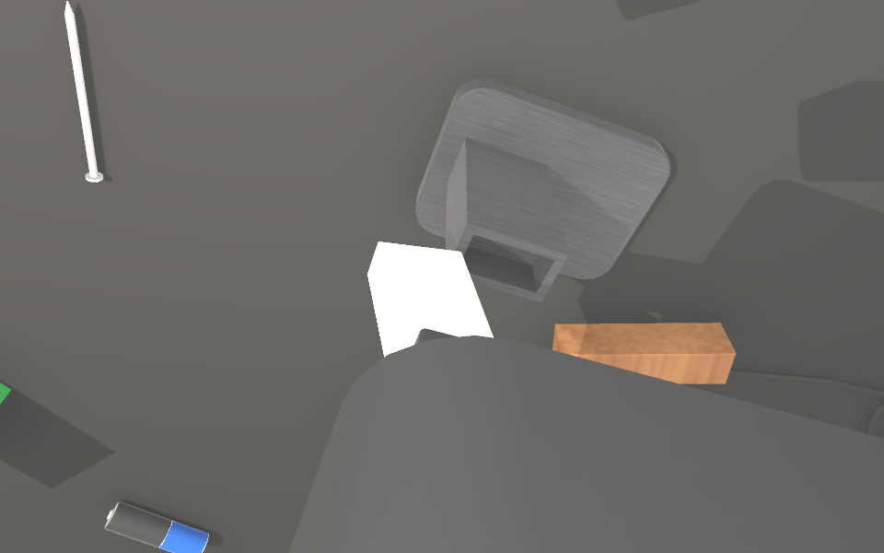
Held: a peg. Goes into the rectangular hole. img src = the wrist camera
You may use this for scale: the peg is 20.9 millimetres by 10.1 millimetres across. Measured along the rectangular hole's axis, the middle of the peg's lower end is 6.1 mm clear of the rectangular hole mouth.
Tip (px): (414, 262)
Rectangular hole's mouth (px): (505, 264)
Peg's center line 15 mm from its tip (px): (427, 306)
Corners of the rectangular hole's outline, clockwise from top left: (473, 234), (555, 260), (536, 292), (457, 269)
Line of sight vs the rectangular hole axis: 36 deg
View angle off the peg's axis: 43 deg
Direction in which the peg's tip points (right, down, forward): [-0.22, -0.67, 0.71]
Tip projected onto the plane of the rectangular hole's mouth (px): (415, 248)
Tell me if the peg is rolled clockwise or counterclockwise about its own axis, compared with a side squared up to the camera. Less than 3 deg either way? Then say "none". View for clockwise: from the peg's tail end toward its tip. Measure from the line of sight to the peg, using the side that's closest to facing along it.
Clockwise
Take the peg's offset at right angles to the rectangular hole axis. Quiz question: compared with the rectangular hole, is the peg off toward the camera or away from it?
Toward it
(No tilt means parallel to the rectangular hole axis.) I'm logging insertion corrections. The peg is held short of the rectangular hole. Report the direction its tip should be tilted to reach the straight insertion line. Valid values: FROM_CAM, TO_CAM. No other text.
FROM_CAM
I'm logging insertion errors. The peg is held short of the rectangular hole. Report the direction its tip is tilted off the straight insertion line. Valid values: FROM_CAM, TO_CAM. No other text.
TO_CAM
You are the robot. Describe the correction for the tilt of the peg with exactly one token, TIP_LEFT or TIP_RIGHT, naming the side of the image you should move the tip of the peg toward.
TIP_RIGHT
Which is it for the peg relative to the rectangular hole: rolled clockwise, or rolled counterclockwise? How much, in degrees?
1 deg counterclockwise
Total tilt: 15 deg
